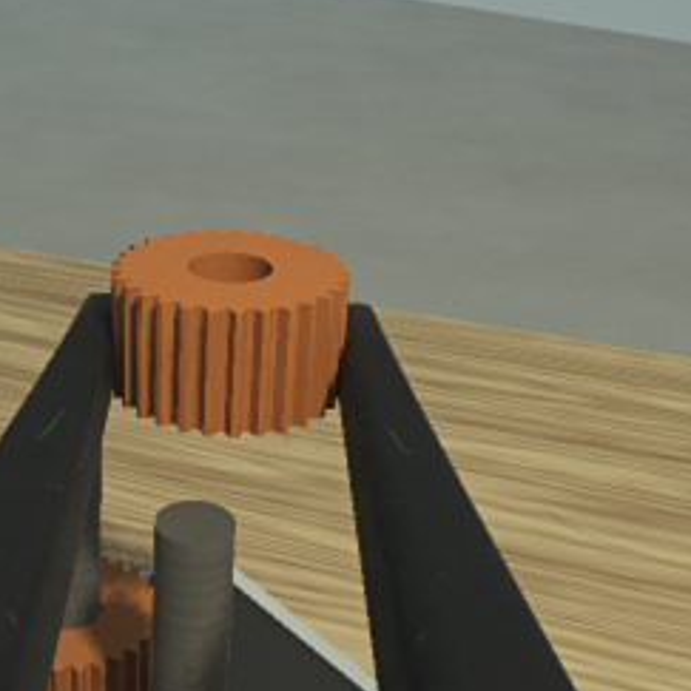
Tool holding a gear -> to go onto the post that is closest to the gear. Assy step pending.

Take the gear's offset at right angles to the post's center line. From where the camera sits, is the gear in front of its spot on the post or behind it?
behind

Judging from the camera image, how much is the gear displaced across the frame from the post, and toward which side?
3 mm toward the right
